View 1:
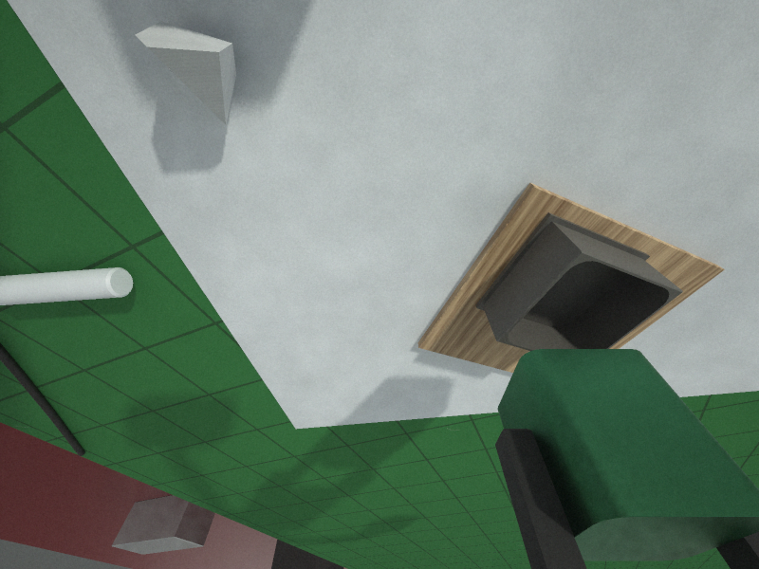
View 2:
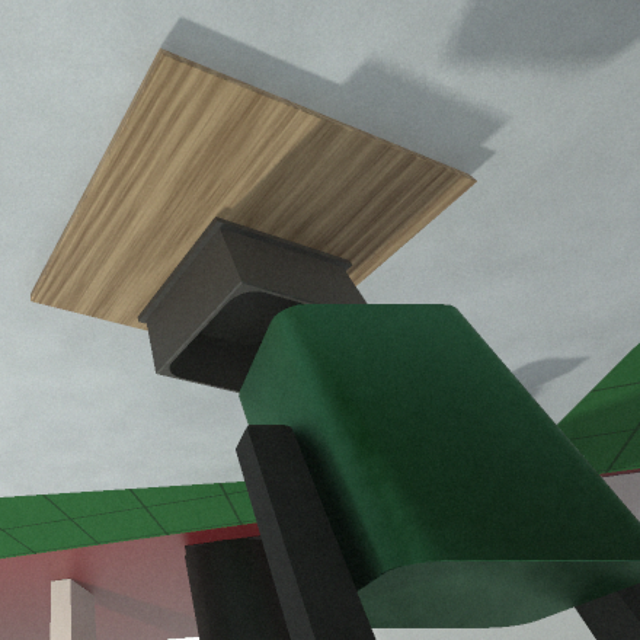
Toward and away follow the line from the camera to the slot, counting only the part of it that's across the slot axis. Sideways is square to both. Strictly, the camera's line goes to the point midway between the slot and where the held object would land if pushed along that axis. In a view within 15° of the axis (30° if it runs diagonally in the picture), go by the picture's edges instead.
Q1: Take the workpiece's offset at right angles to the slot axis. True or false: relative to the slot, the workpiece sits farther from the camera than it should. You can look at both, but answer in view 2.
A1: False
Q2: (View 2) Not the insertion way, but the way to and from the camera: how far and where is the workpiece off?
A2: 12.6 mm too close to the camera
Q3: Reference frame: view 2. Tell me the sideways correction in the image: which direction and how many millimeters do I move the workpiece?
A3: Left, 17.3 mm
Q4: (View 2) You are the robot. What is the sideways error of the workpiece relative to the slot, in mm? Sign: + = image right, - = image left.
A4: +17.3 mm
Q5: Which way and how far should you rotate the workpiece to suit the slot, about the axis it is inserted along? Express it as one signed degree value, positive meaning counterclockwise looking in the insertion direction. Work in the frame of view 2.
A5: -21°
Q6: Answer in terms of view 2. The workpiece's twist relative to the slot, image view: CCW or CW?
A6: CCW
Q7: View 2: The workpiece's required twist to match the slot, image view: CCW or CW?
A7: CW
